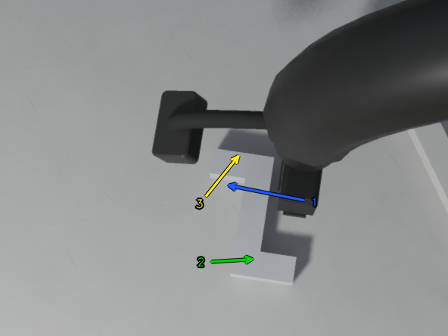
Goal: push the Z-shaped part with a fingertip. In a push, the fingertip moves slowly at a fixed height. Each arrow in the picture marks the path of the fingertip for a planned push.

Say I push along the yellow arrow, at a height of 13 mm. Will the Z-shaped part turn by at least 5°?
Yes
